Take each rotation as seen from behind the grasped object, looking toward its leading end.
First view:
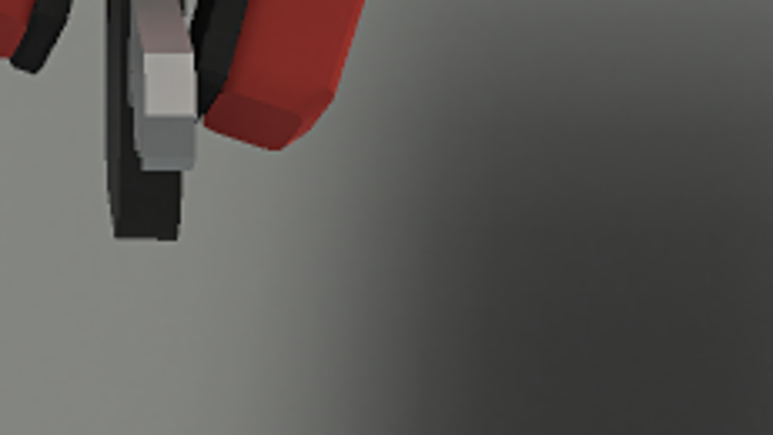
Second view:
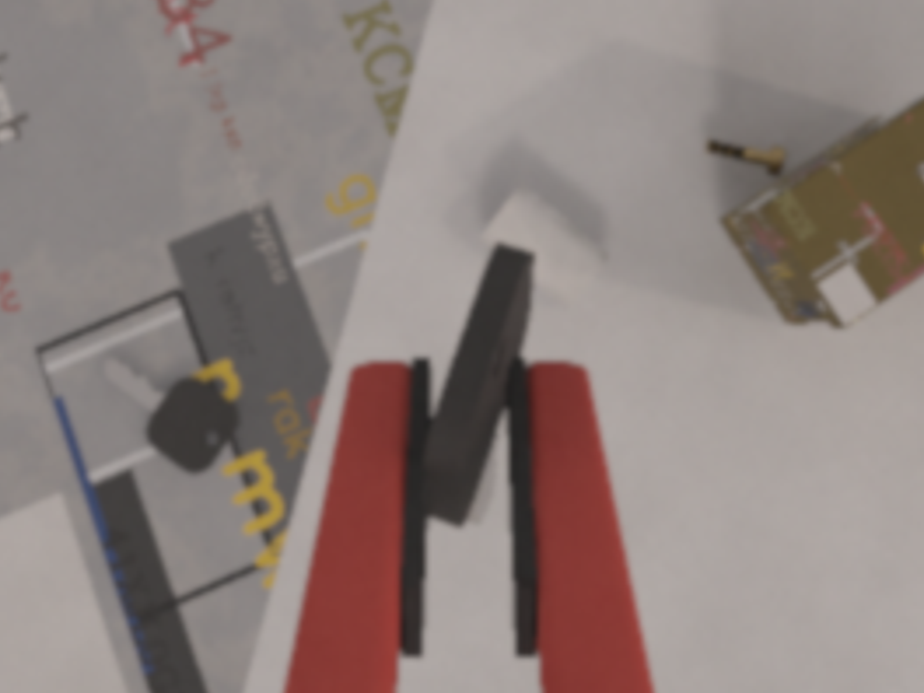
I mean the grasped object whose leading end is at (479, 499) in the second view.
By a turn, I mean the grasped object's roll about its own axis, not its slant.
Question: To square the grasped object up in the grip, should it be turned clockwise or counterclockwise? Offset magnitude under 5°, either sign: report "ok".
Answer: counterclockwise
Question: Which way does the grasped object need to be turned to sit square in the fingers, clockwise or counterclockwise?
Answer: counterclockwise
